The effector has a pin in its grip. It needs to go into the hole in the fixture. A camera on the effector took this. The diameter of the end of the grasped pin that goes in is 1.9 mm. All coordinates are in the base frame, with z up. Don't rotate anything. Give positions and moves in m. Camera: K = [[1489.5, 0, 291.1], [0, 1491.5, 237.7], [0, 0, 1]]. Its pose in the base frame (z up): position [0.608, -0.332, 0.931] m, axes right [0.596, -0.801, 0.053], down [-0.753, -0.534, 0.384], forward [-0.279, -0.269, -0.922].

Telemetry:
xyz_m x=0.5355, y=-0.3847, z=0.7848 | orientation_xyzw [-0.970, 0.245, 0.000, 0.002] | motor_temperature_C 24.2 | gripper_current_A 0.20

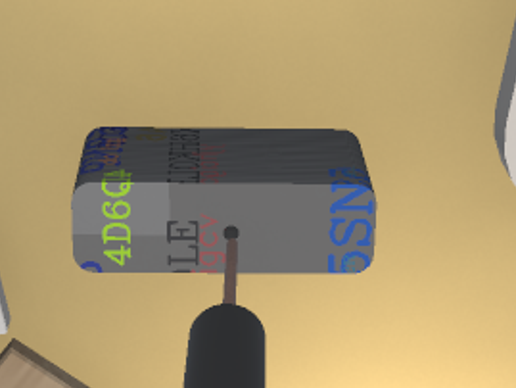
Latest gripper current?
0.20 A
